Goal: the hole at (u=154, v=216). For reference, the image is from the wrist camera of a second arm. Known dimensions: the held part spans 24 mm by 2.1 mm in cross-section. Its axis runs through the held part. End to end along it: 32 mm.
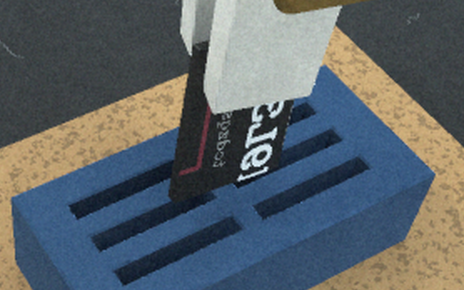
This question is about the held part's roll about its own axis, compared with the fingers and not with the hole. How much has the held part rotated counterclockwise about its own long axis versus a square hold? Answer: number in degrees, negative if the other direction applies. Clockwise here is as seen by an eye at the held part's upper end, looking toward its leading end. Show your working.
Across its leading end, its midline runs from x=170, y=200 to x=273, y=165
Square in the fingers, that would run from x=162, y=189 to x=283, y=175
So it's rolled about 16° counterclockwise
Answer: 16
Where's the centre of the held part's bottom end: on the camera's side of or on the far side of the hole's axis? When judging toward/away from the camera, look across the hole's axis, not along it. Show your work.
Leading end at x=223, y=182, hole at x=154, y=216
Gap along the axis ≈ 4.2 mm
Pushed straight in, it lands at x=221, y=196
Its miss has a component of 30.0 px away from the camera
Scale that way ≈ 4.22 px/mm
Offset = 30.0 / 4.22 = 7.1 mm
Answer: Far side
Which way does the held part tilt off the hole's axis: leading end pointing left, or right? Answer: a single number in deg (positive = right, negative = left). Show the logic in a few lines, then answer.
Leading end at x=223, y=182
10 mm back along its center line: x=233, y=139
If it were straight, that would be at x=231, y=147
The difference has a component of 0.9 px right
At about 5.67 px/mm, that's 0.9 / 5.67 = 0.2 mm
Its upper end leans asin(0.2 / 10) = 1° that way, so its leading end points left
Answer: -1
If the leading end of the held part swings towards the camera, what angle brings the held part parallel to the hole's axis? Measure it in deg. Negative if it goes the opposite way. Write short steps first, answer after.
Leading end at x=223, y=182
10 mm back along its center line: x=233, y=139
If it were straight, that would be at x=231, y=147
The difference has a component of 9.3 px away from the camera
At about 4.19 px/mm, that's 9.3 / 4.19 = 2.2 mm
Its upper end leans asin(2.2 / 10) = 13° that way, so its leading end points towards the camera
Answer: -13
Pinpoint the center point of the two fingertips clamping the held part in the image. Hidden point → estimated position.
x=243, y=62
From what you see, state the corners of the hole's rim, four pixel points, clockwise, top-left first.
x=90, y=236, x=206, y=183, x=217, y=196, x=100, y=250
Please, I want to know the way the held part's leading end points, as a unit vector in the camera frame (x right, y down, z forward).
[-0.08, 0.77, 0.63]
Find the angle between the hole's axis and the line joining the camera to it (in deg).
37
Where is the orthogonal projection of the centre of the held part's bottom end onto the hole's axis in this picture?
x=156, y=202
